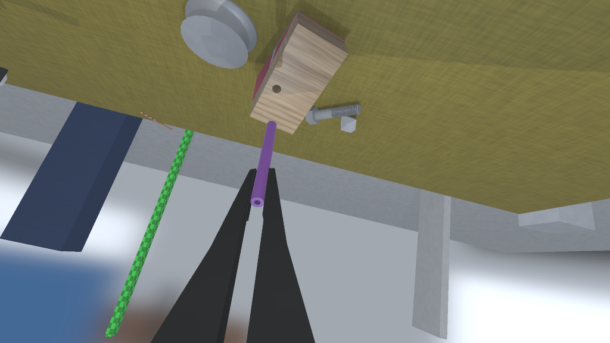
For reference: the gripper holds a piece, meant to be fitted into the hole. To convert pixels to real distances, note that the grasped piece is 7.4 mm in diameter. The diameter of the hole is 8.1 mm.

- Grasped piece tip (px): (271, 125)
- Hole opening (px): (276, 88)
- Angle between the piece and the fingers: 1°
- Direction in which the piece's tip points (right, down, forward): [-0.01, -0.61, 0.79]
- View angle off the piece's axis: 29°
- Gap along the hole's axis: 52.0 mm
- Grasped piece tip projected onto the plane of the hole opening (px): (275, 89)
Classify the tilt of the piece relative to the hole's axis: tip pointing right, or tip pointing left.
Right
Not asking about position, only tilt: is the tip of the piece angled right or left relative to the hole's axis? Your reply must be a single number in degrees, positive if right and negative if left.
2
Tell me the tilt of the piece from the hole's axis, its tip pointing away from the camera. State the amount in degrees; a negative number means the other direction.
9
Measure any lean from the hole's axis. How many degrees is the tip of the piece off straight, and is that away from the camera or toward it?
9°, away from the camera
